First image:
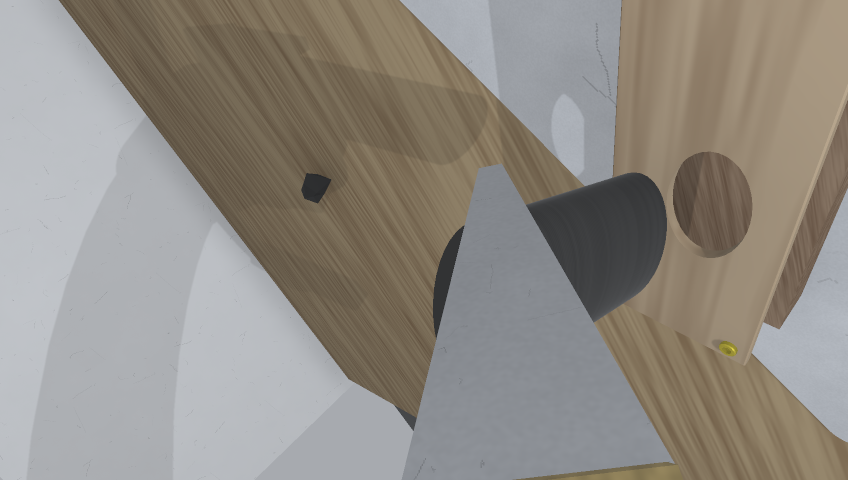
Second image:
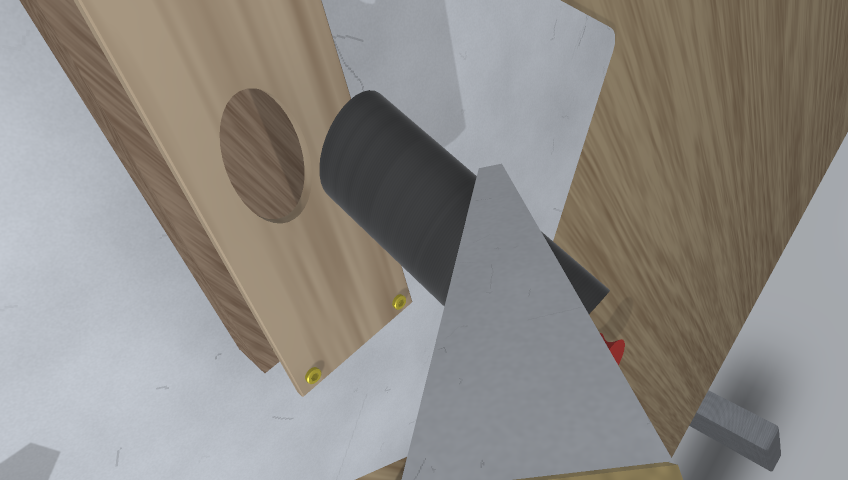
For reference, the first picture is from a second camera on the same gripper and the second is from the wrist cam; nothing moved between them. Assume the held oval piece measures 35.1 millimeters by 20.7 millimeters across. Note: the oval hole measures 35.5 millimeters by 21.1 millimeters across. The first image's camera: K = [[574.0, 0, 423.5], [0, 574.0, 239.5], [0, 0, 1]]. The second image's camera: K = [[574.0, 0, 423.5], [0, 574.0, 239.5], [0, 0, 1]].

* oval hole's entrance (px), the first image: (706, 208)
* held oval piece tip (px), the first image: (623, 239)
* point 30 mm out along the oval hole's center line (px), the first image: (644, 283)
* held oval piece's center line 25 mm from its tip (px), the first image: (572, 263)
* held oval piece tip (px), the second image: (355, 149)
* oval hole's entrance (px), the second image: (269, 160)
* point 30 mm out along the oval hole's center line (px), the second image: (347, 199)
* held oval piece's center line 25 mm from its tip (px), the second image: (436, 222)
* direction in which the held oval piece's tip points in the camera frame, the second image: [-0.71, -0.66, 0.26]
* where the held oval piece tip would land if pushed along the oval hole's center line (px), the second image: (307, 130)
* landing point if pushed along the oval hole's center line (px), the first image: (661, 196)
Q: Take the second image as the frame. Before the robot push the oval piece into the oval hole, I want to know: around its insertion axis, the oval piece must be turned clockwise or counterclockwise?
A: Clockwise
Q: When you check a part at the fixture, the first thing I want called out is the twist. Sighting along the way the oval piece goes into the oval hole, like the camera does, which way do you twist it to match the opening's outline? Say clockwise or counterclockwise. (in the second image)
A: clockwise
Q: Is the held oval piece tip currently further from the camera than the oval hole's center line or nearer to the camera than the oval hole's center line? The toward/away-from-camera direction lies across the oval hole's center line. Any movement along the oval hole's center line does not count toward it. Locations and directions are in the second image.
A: further
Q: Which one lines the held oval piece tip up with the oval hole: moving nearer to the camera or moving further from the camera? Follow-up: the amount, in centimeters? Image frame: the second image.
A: nearer, 0.64 cm
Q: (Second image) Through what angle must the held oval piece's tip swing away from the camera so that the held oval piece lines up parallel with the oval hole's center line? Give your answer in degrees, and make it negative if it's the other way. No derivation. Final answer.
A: 22
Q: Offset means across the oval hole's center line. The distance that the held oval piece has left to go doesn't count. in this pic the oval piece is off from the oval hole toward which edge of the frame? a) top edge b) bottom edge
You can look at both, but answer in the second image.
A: a
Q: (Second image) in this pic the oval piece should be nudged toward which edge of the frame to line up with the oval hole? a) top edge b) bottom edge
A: b
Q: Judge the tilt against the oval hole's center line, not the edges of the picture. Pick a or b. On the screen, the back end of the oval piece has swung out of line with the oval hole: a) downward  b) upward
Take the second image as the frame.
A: a
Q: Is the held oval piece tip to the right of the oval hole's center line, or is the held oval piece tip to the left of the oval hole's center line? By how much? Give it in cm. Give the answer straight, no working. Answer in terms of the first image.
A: left, 1.05 cm
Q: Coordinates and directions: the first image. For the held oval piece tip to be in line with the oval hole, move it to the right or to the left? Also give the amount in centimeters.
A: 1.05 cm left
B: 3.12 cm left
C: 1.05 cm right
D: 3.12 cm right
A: C
